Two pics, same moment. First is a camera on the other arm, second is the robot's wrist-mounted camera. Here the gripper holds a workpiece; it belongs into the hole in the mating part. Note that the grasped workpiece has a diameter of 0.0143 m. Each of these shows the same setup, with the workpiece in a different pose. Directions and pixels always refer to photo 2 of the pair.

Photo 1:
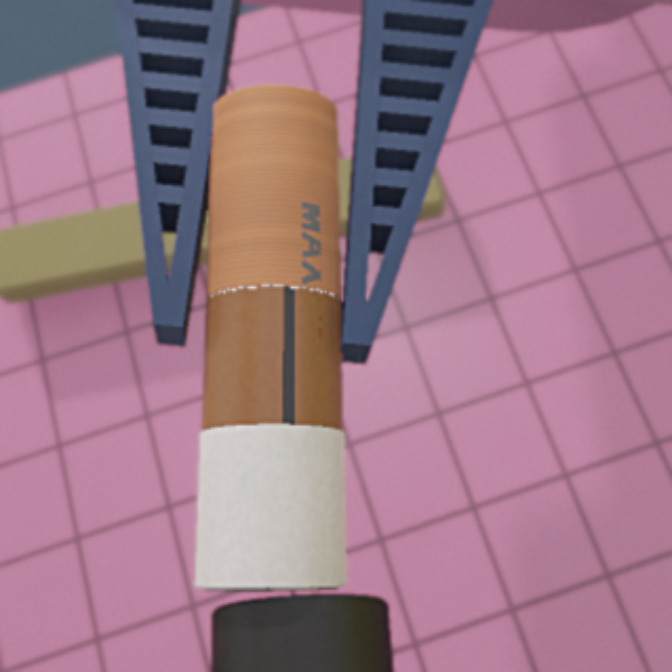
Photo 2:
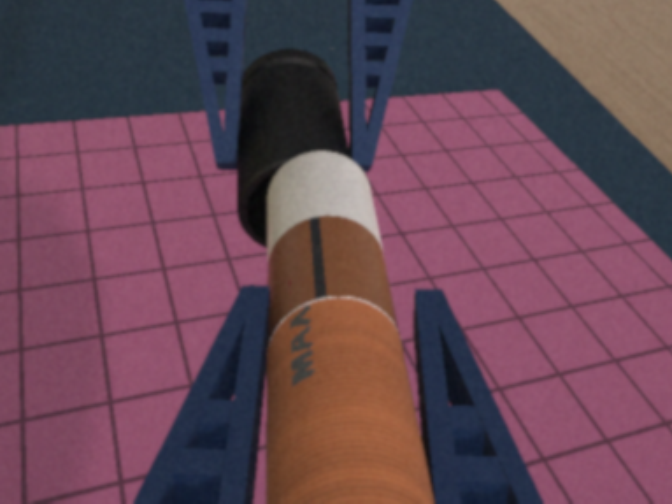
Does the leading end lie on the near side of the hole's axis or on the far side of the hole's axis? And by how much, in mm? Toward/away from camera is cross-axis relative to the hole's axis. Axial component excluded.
near side, 2.8 mm
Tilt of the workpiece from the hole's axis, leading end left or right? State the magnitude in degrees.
right, 1°
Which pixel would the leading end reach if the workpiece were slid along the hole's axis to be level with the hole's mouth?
(318, 190)

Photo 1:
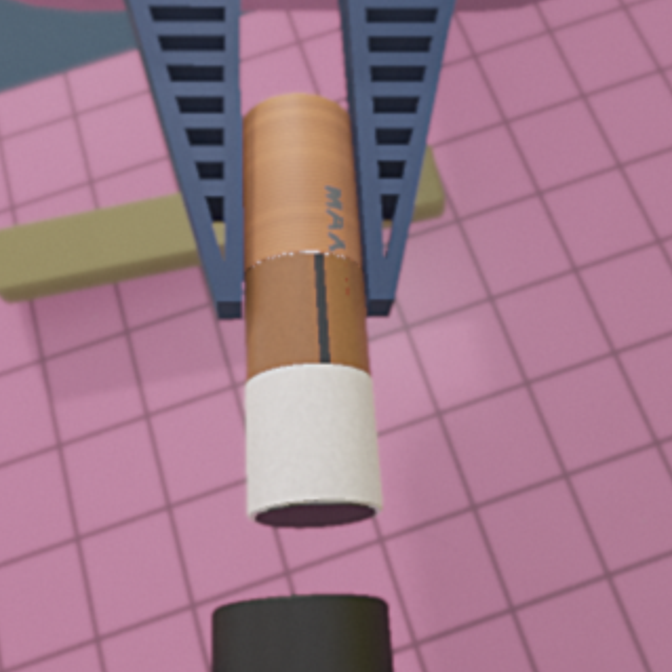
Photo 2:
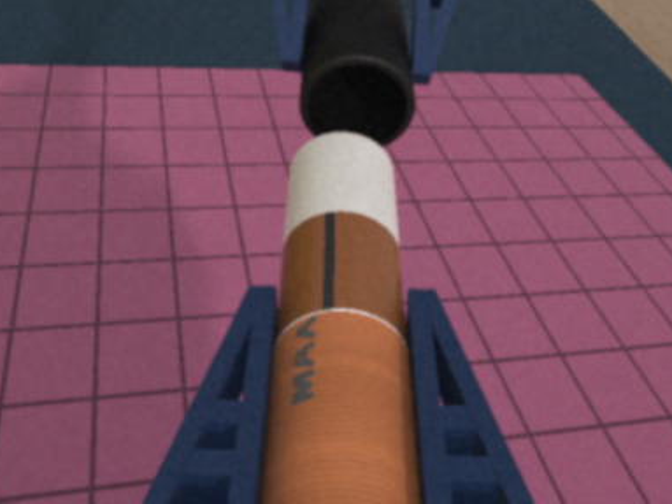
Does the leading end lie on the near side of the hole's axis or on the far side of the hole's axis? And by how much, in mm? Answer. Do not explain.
far side, 4.1 mm
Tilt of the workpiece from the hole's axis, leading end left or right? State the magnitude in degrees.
0°
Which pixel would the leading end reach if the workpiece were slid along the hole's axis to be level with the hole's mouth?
(341, 130)

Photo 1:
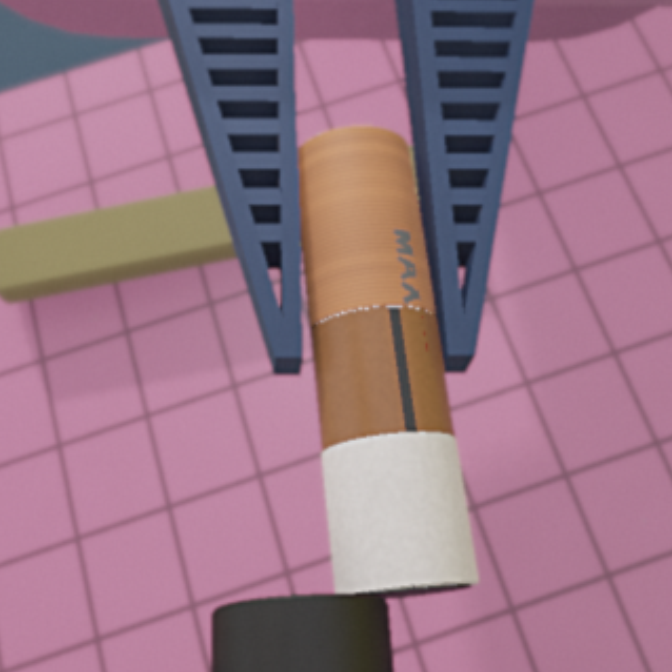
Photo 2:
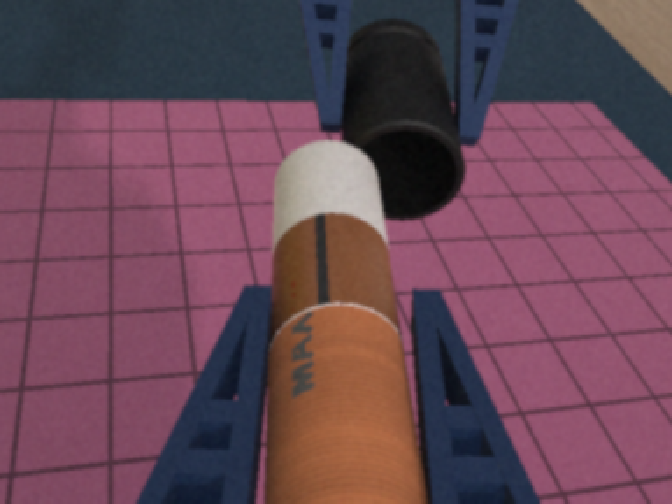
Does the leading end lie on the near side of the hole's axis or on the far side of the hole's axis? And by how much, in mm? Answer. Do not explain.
far side, 0.5 mm
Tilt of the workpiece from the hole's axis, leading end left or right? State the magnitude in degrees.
left, 3°
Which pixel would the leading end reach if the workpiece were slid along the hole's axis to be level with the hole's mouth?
(326, 180)

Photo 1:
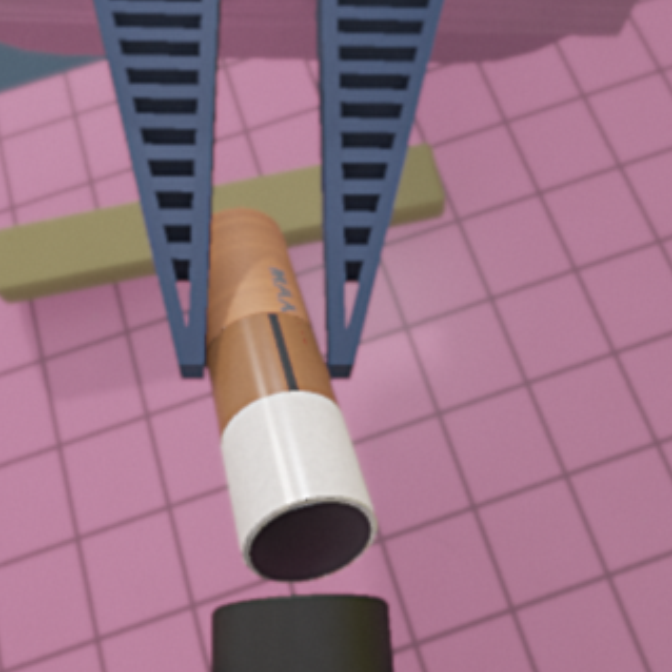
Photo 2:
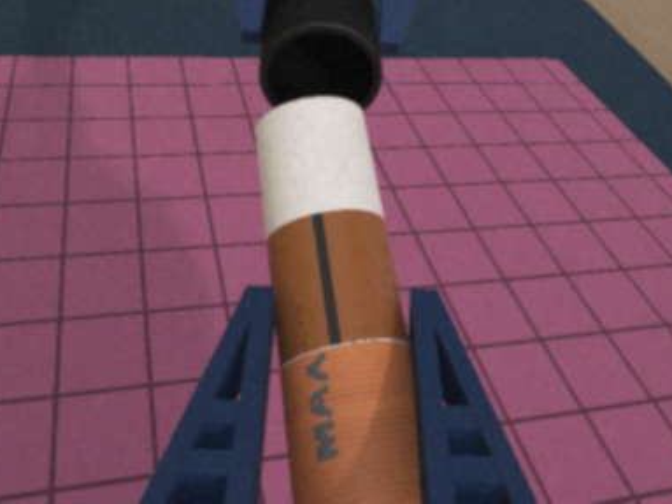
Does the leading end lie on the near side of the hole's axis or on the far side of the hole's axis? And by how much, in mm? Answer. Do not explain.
far side, 2.6 mm
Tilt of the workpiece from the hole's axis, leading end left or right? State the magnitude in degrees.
left, 9°
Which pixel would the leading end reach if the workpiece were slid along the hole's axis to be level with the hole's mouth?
(309, 93)

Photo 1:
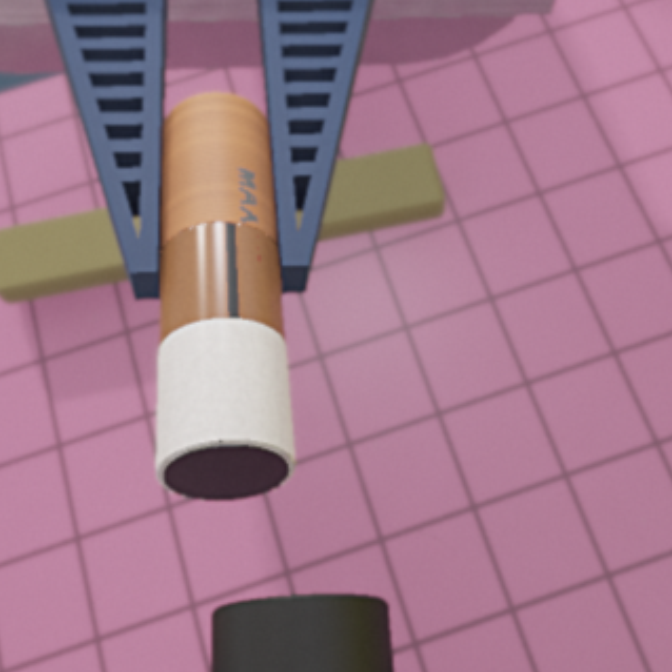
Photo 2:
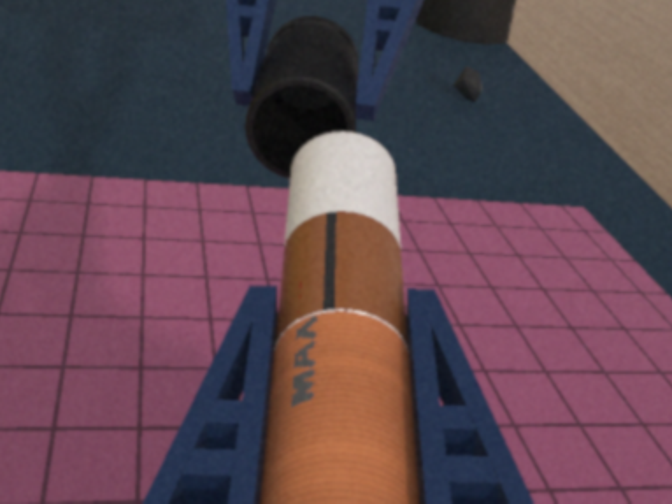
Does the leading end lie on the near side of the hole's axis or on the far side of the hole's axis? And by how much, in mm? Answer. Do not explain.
near side, 1.3 mm
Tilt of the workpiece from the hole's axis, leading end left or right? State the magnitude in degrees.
left, 3°
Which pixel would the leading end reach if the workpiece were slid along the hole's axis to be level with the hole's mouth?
(345, 128)

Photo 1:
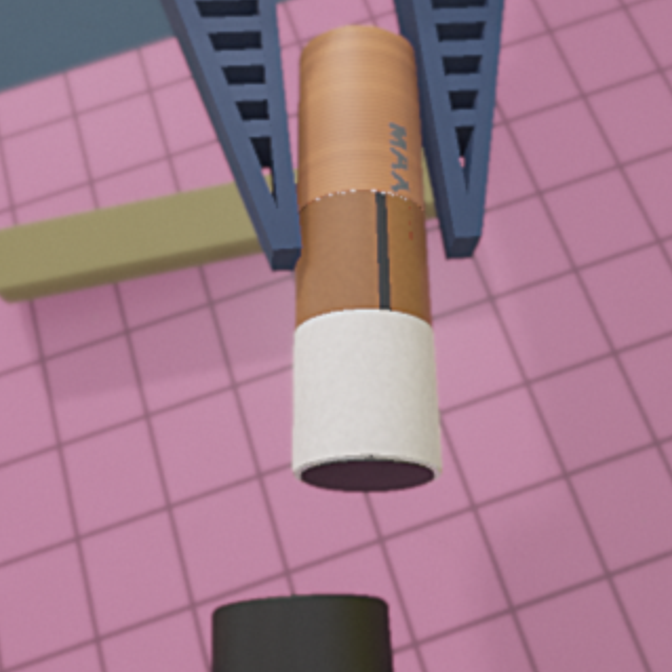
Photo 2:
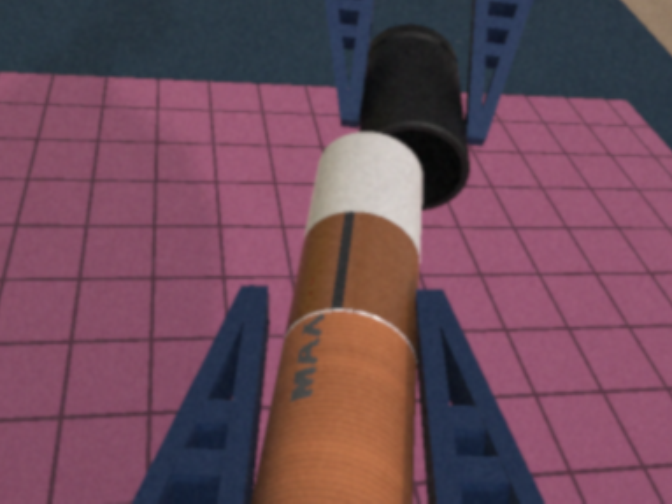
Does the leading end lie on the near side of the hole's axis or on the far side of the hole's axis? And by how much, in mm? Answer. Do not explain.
near side, 8.1 mm
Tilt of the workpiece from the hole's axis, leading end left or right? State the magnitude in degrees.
right, 3°
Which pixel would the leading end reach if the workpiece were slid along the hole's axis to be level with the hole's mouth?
(371, 124)
